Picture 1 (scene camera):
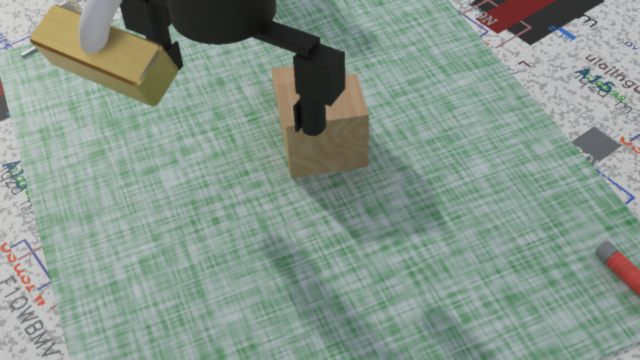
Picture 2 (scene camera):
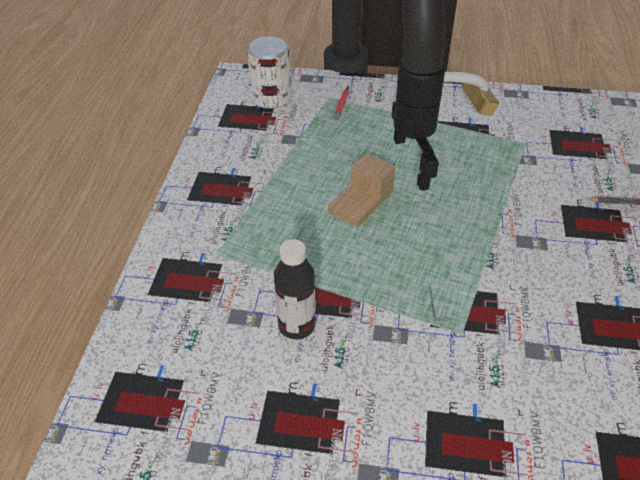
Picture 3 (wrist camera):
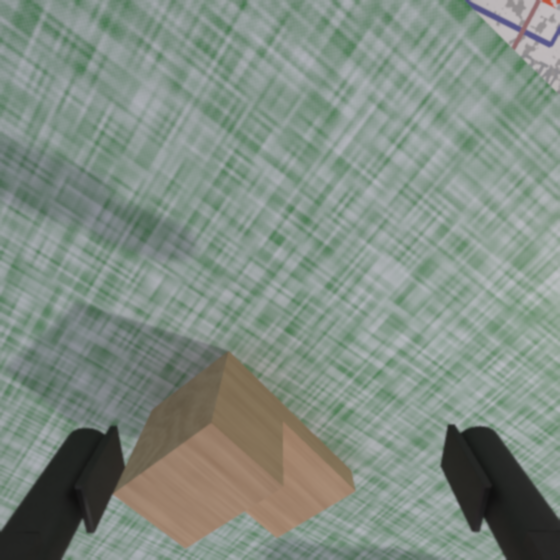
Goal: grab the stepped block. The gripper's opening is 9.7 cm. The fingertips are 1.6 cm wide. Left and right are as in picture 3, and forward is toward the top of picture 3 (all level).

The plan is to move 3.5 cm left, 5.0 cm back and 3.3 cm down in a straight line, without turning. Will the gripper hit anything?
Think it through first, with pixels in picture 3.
Path of the gripper's tip: [282, 445] to [200, 478]
Height above the table: 7.7 cm to 4.4 cm
Nothing is in the way.
Answer: No
